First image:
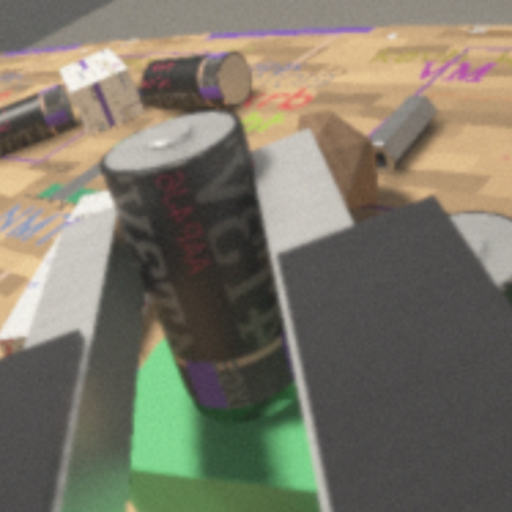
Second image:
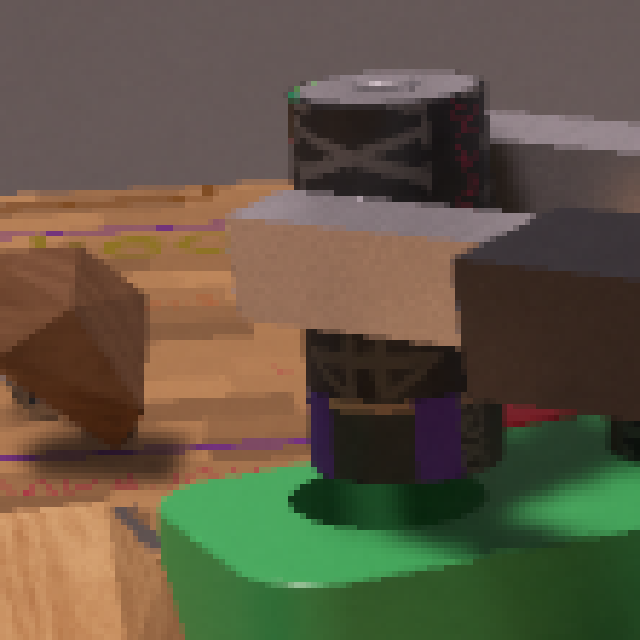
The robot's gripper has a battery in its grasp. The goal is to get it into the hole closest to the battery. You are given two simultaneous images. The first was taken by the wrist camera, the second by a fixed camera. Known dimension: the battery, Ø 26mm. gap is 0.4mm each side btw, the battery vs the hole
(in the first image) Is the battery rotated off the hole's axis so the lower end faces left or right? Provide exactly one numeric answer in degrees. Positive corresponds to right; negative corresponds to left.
-2

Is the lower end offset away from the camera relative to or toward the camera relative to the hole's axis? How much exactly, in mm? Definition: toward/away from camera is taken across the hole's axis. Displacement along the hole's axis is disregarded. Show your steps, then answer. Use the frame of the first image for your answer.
The first image: lower end at (245, 367), hole at (250, 376)
The second image: lower end at (408, 461), hole at (388, 497)
Let g be the gap along the axis, d the offset away from the first image's camera, and s the offset to the right in the first image
s ≈ -0.3 mm
In the first image it looks 2.2 mm out along the axis: 0.78 g + 0.63 d = 2.2
In the second image it looks 2.9 mm across the axis (right is positive): -0.86 d + 0.51 s = 2.9
Solving: g = 5.7 mm, d = -3.6 mm
So: toward, 3.6 mm
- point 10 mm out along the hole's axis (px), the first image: (236, 340)
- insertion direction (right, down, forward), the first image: [0.32, 0.81, 0.50]
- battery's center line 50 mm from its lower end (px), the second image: (386, 86)
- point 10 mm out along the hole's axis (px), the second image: (385, 425)
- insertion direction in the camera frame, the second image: [0.02, 0.92, 0.38]
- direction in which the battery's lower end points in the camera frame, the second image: [0.05, 0.95, 0.32]
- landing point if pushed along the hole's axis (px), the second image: (410, 501)
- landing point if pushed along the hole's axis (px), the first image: (253, 387)
